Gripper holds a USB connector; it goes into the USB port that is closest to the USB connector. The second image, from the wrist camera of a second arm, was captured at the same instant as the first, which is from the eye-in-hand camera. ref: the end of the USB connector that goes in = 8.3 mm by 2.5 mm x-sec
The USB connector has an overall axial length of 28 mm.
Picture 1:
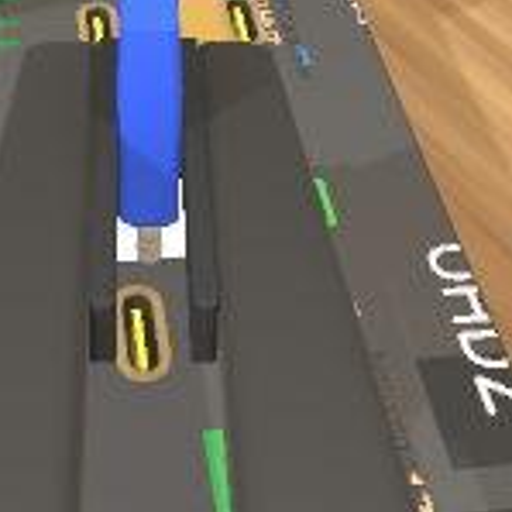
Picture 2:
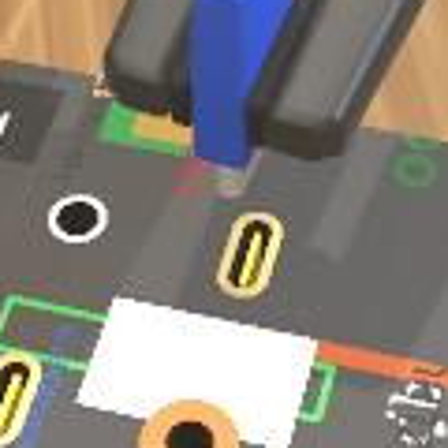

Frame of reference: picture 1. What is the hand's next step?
Roll the USB connector 6 degrees counterclockwise, as seen from its tail end. Shift the USB connector 0.6 mm left. Then push it straight in.
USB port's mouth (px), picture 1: (140, 331)
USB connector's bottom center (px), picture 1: (148, 228)
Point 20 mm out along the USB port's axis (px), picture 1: (143, 186)
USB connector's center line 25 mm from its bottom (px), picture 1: (149, 17)
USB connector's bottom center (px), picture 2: (242, 166)
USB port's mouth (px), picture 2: (250, 254)
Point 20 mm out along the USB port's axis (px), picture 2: (248, 128)
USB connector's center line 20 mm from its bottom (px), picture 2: (242, 21)
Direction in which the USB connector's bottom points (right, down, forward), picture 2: [0.00, 0.61, 0.79]
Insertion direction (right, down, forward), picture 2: [0.02, 0.61, 0.79]
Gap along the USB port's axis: 14.3 mm
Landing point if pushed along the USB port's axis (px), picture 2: (243, 254)
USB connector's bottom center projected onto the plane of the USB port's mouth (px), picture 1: (146, 329)
